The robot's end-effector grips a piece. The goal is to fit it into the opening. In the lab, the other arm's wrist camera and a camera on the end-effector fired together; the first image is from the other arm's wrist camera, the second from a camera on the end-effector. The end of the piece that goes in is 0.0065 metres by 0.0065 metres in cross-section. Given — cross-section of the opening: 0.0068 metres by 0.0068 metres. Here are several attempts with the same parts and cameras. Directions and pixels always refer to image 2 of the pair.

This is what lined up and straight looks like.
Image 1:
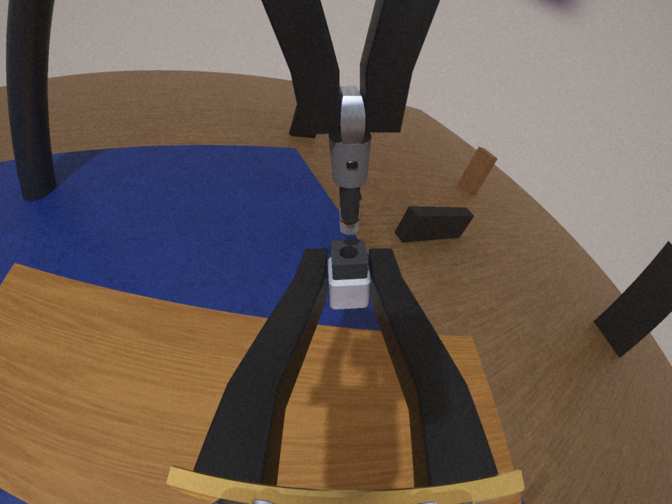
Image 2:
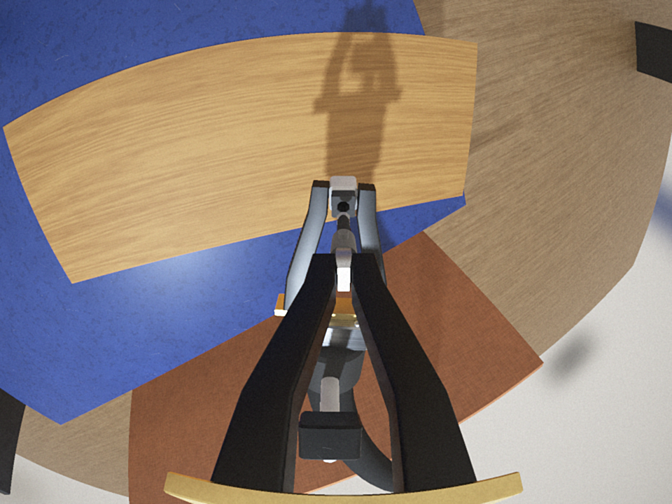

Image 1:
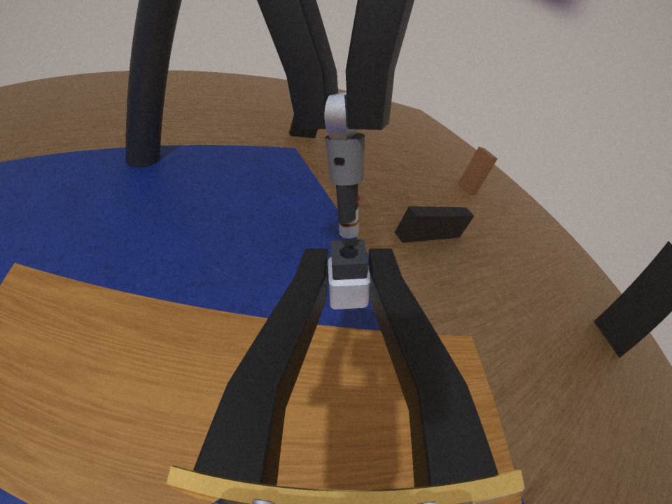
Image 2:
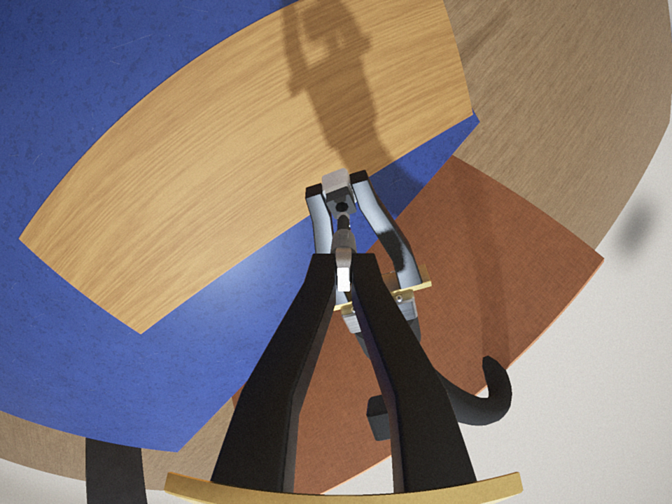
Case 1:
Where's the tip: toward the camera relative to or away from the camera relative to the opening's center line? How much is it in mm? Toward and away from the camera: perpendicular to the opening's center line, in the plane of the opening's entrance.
toward, 0.2 mm

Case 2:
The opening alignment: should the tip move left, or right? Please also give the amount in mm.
0.0 mm
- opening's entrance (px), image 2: [341, 207]
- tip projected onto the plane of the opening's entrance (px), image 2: [341, 207]

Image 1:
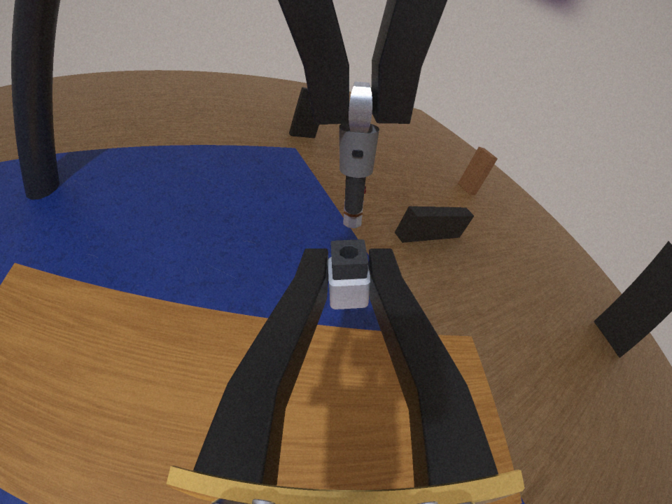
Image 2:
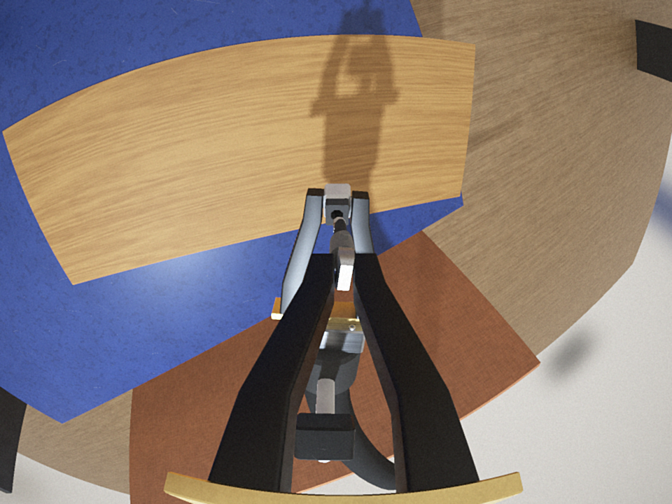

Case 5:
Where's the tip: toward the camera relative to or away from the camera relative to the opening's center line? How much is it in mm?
toward, 2.7 mm

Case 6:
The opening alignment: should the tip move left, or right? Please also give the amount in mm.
left, 1.3 mm
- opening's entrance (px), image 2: [337, 215]
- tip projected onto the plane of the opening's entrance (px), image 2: [339, 211]
